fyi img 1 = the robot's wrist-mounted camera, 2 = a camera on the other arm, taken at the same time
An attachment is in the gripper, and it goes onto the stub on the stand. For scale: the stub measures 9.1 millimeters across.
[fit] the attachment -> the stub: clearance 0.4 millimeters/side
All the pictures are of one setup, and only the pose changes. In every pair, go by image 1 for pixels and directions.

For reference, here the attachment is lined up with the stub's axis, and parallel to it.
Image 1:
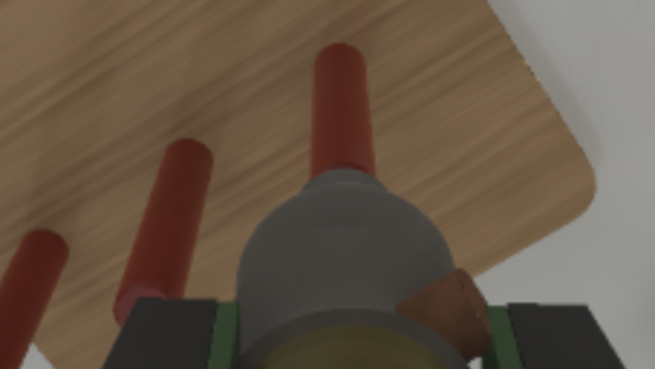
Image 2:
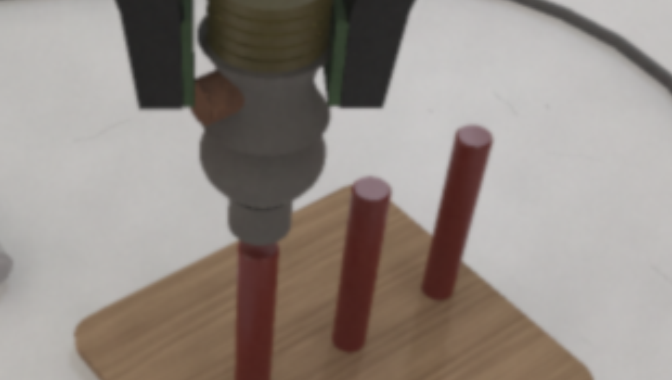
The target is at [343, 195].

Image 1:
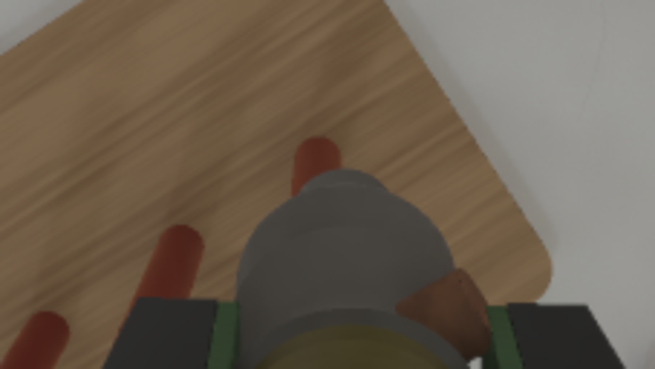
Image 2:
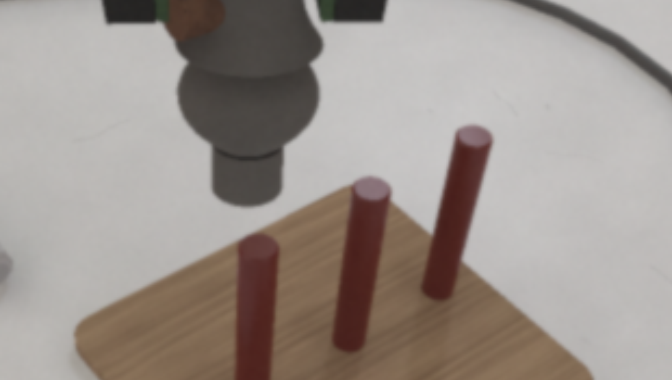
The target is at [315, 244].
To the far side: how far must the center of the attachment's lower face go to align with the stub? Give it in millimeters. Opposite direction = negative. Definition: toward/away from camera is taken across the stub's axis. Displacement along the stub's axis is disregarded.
12.5

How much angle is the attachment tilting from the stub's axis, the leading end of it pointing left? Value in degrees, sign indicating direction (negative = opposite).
0

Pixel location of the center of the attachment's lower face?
[344, 215]

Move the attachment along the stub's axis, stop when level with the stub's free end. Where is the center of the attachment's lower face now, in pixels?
[341, 162]

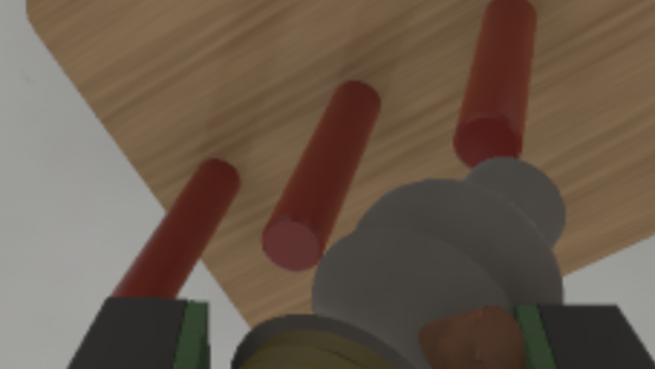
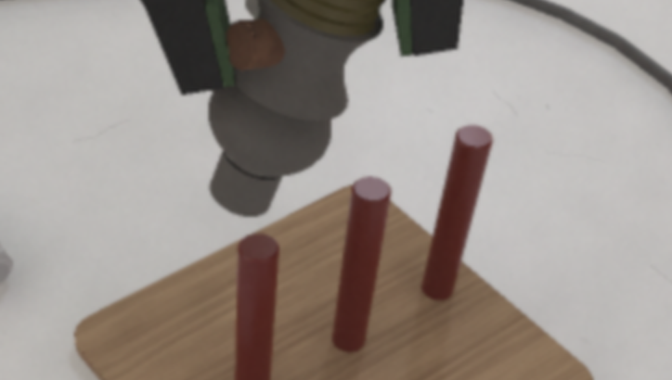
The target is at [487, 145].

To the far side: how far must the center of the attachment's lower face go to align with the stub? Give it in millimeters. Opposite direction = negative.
-1.7

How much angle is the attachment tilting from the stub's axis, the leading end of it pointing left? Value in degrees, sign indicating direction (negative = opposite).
-17

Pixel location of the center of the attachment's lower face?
[514, 204]

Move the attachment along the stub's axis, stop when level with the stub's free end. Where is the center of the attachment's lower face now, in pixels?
[519, 162]

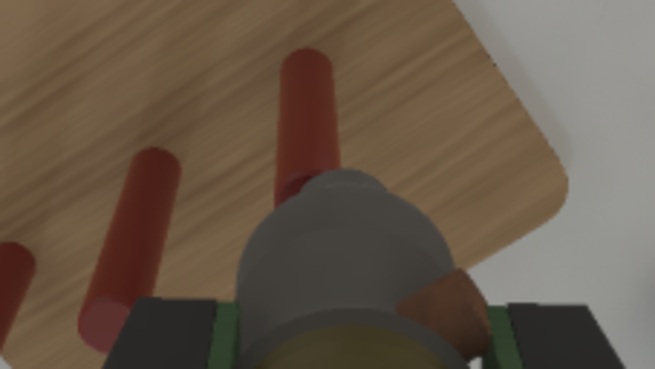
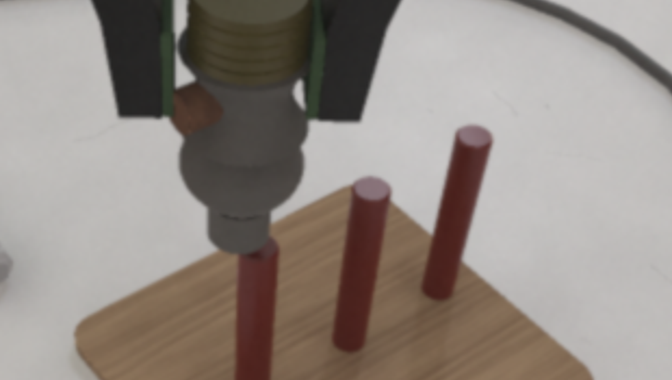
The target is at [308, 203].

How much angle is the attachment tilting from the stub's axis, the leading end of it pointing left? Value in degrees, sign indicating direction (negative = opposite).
-1

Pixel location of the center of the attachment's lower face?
[344, 215]

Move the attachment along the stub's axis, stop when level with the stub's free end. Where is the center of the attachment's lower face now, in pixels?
[343, 203]

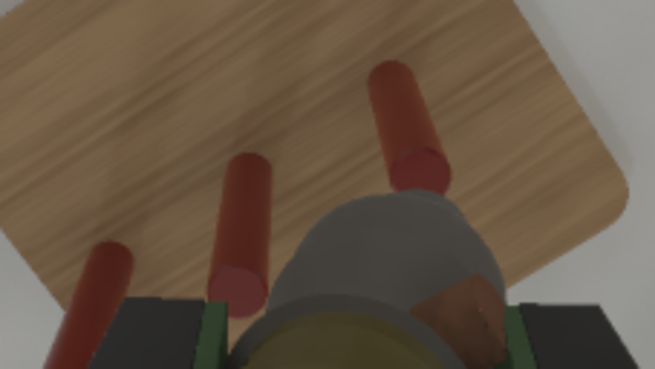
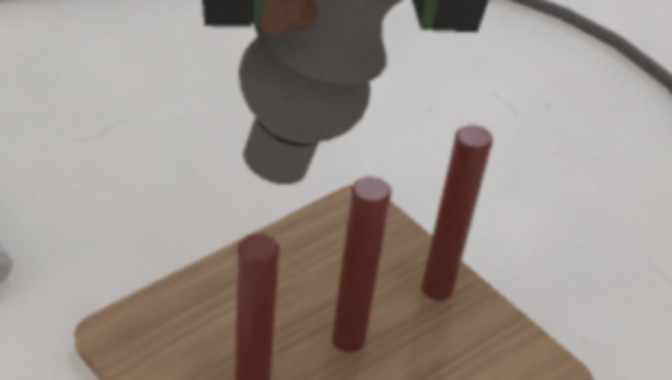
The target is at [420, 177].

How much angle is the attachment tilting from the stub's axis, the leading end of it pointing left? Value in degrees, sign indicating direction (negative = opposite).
-14

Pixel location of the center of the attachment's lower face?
[419, 237]

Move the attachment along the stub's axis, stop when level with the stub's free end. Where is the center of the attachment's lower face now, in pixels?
[403, 178]

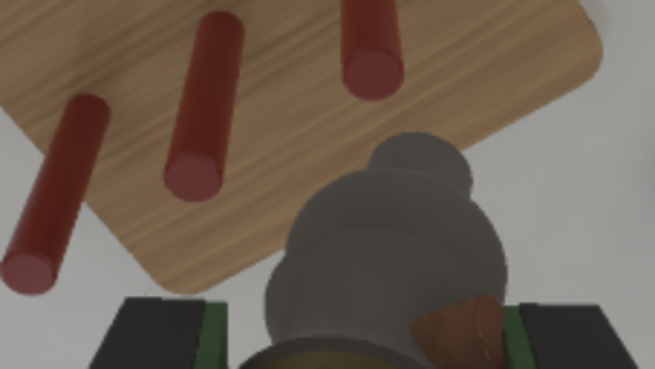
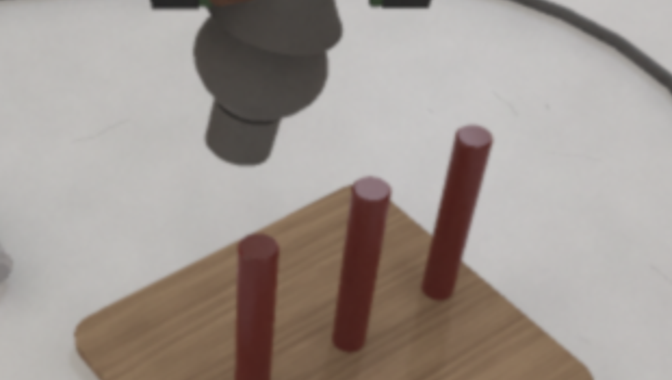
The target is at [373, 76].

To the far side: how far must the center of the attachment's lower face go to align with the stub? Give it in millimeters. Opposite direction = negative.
-0.8

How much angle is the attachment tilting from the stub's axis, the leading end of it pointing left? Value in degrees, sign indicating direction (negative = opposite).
-12

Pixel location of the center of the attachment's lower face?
[419, 176]

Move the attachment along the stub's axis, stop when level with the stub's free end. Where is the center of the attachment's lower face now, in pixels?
[407, 77]
